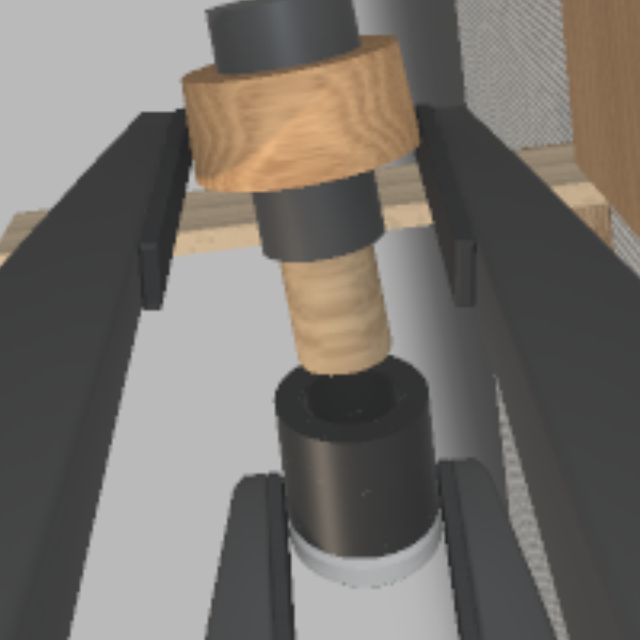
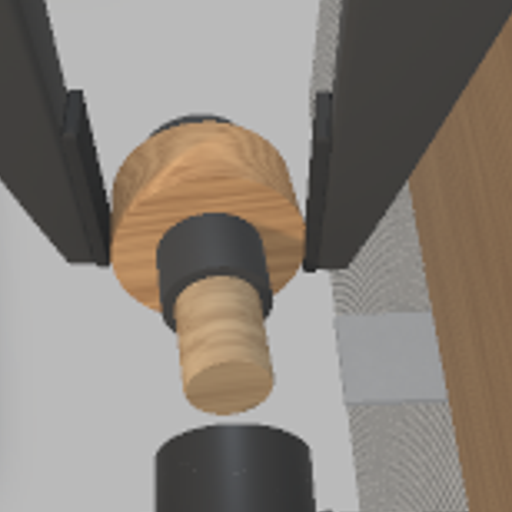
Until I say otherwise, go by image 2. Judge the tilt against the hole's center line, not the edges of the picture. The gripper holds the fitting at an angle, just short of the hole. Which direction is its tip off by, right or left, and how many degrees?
Right, 5 degrees
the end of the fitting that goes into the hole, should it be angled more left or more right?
left
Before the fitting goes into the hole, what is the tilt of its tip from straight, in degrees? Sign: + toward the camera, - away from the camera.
+7°
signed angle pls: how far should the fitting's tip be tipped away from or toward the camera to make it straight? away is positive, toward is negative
+7°
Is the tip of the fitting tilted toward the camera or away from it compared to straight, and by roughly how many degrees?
Toward the camera, 7°
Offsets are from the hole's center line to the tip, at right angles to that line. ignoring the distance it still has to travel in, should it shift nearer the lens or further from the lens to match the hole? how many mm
further from the lens, 5.2 mm
